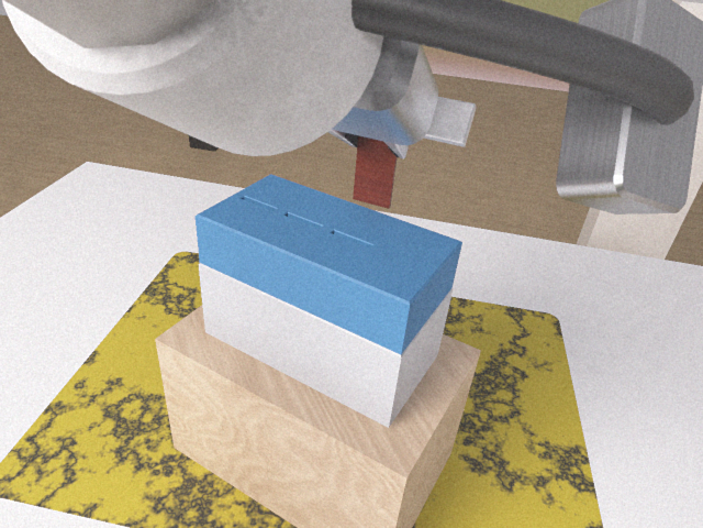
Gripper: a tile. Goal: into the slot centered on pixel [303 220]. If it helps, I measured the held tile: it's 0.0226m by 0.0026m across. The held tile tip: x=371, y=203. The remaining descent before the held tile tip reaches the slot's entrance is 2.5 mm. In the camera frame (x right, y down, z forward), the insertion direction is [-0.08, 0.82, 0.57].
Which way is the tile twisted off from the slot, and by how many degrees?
Counterclockwise, 8.1°
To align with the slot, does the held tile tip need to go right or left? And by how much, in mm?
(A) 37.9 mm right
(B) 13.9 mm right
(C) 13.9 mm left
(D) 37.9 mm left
D
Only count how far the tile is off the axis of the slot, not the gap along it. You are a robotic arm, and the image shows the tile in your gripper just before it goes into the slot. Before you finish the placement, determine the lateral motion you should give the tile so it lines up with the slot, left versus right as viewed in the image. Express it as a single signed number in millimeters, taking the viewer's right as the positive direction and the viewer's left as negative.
-37.9 mm
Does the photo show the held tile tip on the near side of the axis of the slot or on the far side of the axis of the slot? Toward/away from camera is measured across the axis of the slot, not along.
Far side
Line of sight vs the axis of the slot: 59.7 degrees
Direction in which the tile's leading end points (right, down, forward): [-0.08, 0.82, 0.57]
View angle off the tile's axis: 62.0 degrees
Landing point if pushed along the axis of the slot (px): x=371, y=207
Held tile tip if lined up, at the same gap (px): x=303, y=216
